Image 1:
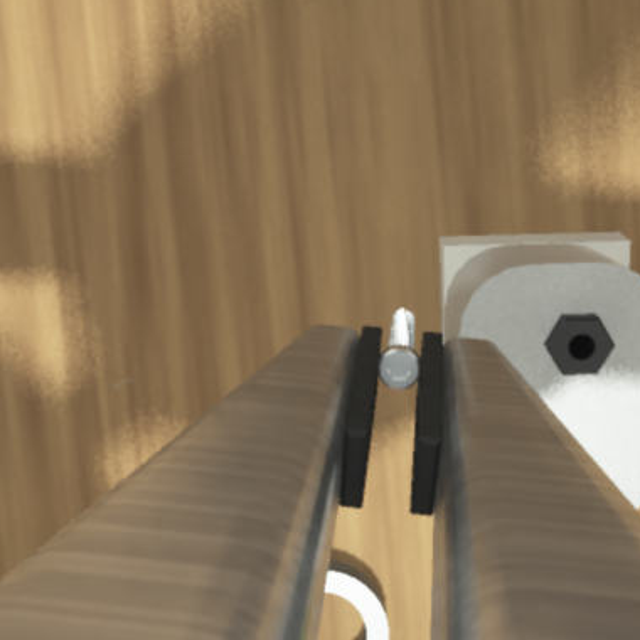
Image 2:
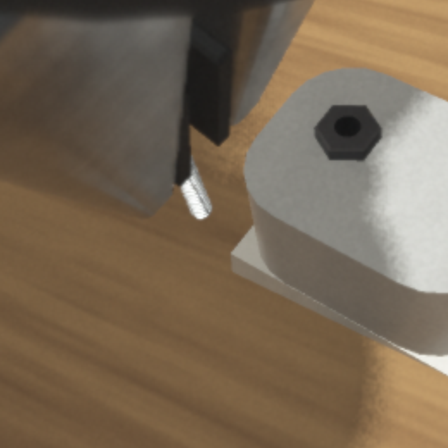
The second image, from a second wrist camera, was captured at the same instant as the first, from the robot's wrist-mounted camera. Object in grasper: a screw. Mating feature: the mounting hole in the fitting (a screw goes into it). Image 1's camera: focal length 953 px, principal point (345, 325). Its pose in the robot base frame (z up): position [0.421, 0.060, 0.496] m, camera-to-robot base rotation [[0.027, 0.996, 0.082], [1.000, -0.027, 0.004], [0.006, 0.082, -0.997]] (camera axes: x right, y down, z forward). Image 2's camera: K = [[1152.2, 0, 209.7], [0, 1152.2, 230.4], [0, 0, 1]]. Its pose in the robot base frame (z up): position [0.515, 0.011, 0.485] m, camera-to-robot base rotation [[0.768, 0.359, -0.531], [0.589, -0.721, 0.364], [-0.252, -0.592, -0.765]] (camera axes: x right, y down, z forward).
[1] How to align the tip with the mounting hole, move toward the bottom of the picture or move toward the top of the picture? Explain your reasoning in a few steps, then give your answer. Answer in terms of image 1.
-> Tip at (403, 319), mounting hole at (581, 347)
Gap along the axis ≈ 6.6 mm
Pushed straight in, it lands at (400, 309)
Its miss has a component of 38.3 px toward the top of the picture
Scale that way ≈ 6.9 px/mm
Offset = 38.3 / 6.9 = 5.6 mm
Answer: Down
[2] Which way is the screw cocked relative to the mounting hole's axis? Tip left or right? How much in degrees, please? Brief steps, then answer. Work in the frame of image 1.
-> Tip at (403, 319)
20 mm back along its center line: (400, 356)
If it were straight, that would be at (415, 358)
The difference has a component of 15.6 px left
At about 8.83 px/mm, that's 15.6 / 8.83 = 1.8 mm
Its tail end leans asin(1.8 / 20) = 5° that way, so its tip points right
Answer: 5° right
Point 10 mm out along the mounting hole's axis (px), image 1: (600, 366)
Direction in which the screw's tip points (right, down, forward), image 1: [0.08, -0.22, 0.97]
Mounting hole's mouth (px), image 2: (347, 126)
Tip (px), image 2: (201, 209)
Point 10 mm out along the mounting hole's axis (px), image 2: (344, 82)
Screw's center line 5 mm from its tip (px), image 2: (193, 191)
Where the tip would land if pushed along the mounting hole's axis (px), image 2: (208, 235)
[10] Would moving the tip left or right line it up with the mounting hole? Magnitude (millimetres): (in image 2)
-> 21.7 mm right
